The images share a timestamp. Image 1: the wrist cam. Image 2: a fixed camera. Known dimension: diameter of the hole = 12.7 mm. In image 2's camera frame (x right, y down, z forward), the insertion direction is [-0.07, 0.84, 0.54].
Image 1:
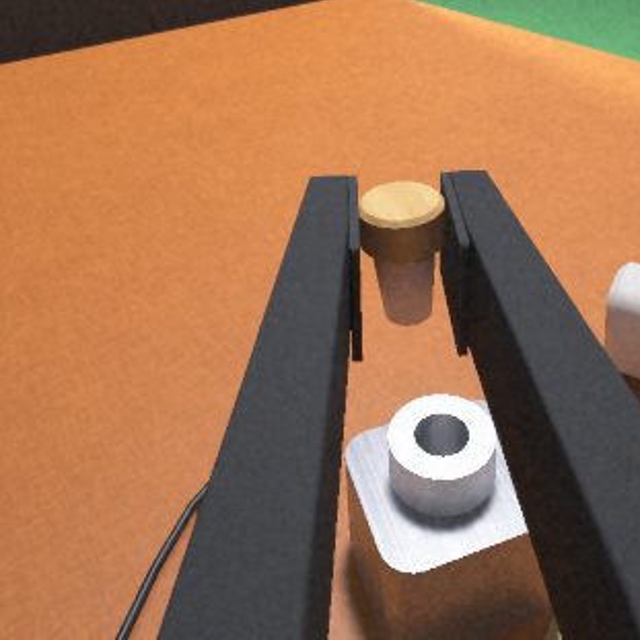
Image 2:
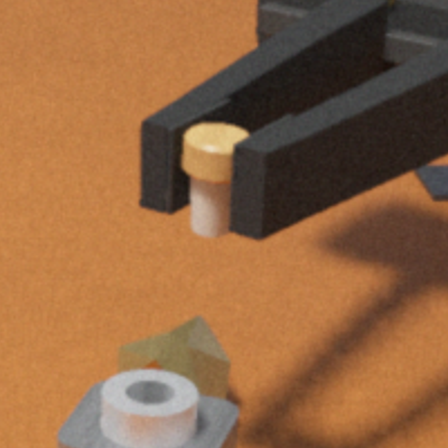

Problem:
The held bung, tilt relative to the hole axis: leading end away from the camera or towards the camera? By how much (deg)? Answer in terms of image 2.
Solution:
1° away

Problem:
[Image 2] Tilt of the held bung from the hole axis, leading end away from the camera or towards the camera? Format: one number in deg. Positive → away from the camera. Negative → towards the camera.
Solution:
+1

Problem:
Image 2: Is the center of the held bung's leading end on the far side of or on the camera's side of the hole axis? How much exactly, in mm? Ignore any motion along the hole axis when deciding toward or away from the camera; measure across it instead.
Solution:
7 mm to the far side

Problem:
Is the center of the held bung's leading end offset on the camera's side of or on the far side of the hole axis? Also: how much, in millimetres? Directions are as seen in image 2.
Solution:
7 mm to the far side
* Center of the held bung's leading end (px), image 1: (408, 310)
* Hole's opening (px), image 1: (441, 434)
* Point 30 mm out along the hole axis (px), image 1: (439, 322)
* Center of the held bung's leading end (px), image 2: (210, 229)
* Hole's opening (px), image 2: (150, 392)
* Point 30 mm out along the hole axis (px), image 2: (154, 285)
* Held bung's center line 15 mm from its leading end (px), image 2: (216, 171)
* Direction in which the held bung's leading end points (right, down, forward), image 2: [-0.10, 0.83, 0.55]
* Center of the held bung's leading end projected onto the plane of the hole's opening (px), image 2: (201, 382)
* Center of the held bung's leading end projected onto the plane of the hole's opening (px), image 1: (413, 483)
